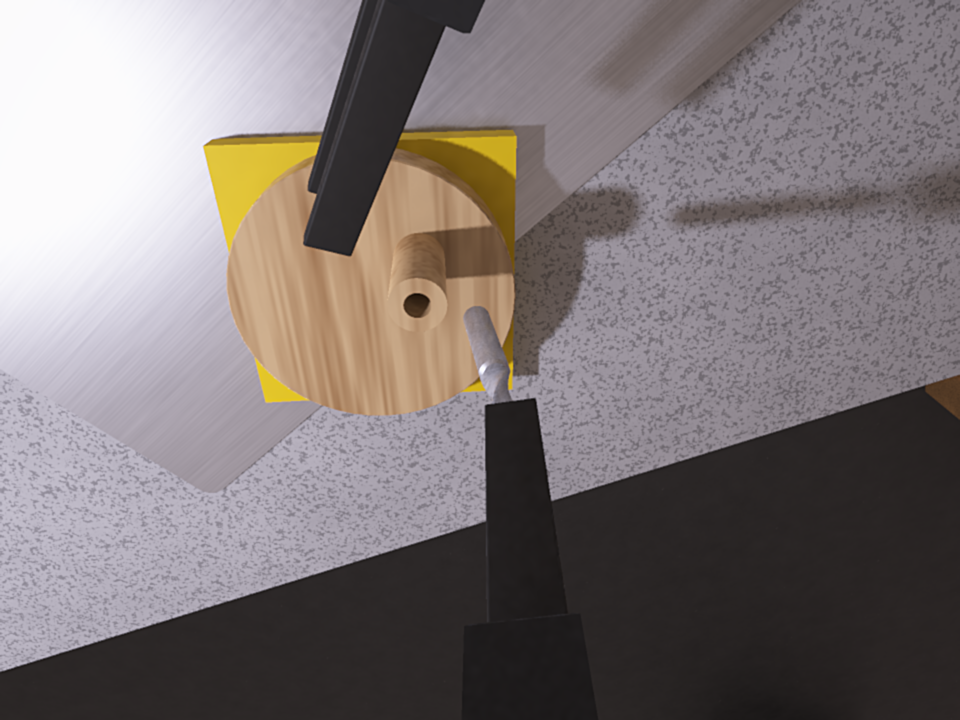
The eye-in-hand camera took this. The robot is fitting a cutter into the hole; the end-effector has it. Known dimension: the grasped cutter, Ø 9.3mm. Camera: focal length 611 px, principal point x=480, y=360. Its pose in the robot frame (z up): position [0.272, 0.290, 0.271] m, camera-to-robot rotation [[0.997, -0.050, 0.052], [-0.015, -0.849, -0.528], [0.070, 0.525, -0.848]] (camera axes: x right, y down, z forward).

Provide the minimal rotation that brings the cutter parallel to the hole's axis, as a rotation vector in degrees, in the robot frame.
[2, -5, 0]
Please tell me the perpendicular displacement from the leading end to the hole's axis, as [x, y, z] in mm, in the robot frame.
[-20.3, 3.0, 0.0]
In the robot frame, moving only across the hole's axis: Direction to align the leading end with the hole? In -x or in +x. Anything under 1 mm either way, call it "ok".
-x
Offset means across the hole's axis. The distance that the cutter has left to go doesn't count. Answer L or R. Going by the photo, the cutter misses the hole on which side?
R
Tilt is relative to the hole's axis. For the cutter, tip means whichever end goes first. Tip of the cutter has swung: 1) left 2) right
1
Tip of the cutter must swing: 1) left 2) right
2
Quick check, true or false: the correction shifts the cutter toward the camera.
True
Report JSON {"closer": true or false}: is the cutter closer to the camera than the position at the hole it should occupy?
{"closer": false}
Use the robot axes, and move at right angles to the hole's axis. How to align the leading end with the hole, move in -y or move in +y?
+y
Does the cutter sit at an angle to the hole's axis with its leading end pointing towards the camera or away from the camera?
away
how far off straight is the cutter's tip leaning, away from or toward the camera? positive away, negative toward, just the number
+2°
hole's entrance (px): x=417, y=305
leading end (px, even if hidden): x=475, y=316
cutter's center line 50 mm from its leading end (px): x=502, y=394
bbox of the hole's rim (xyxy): [403, 292, 431, 318]
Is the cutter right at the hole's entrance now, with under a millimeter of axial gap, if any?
no
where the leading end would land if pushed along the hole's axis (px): x=475, y=310
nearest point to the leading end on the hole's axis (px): x=417, y=311
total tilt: 5°
